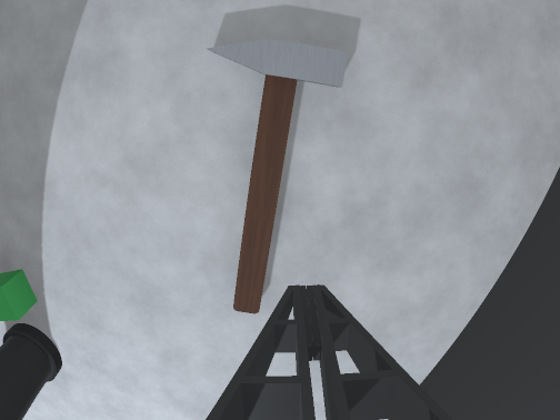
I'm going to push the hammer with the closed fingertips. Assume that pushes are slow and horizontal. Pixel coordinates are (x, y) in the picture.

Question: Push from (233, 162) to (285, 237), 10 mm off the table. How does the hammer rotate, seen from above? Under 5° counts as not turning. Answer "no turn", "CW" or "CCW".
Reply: CCW
